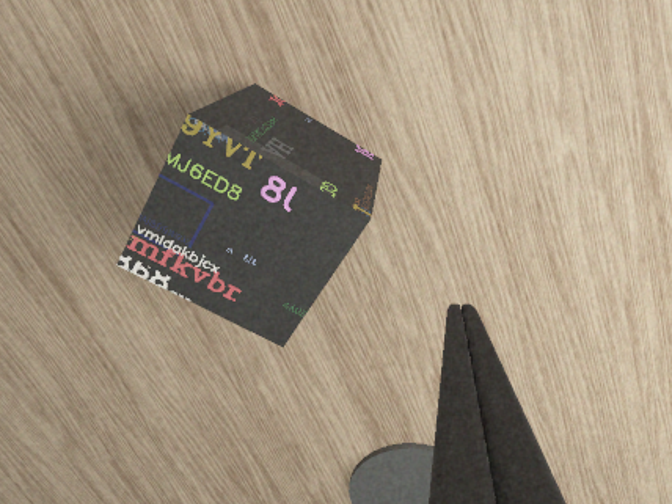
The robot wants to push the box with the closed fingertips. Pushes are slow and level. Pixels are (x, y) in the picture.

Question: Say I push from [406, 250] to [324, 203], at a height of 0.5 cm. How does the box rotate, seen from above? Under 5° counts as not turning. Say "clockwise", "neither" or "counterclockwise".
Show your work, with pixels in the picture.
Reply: In the picture, it goes mostly left.
The center of mass is at [267, 204]. Projected to the push's height, it's at [285, 181].
The push's line passes through the center of mass.
Pushing left, through the center of mass, slides it with almost no turn.
Answer: neither
